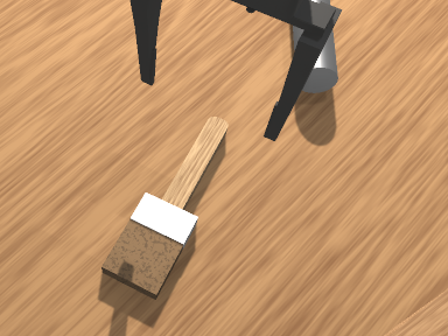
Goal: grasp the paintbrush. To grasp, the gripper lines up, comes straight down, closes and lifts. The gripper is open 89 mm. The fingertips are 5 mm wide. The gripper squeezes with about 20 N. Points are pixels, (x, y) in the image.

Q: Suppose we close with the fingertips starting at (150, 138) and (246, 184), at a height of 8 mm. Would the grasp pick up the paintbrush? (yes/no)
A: yes
